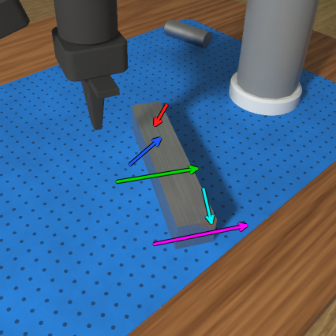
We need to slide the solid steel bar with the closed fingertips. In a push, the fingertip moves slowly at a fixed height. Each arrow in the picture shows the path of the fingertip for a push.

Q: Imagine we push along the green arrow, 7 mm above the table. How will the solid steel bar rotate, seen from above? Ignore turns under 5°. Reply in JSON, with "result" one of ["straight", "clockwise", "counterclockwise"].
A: {"result": "counterclockwise"}
